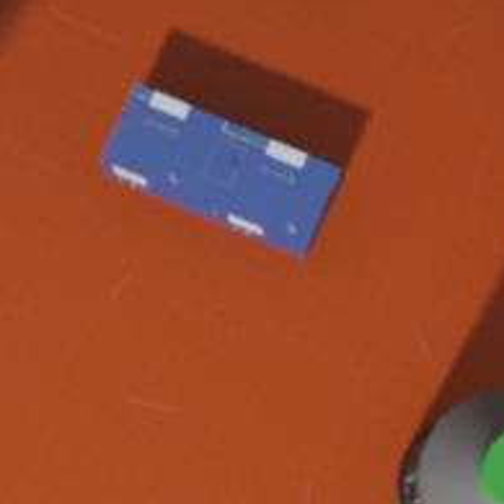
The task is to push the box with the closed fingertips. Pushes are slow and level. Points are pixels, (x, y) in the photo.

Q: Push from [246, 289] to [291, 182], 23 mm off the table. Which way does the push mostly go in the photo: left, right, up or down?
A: up

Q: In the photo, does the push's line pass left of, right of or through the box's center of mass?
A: Right of it

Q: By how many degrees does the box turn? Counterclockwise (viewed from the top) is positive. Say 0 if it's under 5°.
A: 34
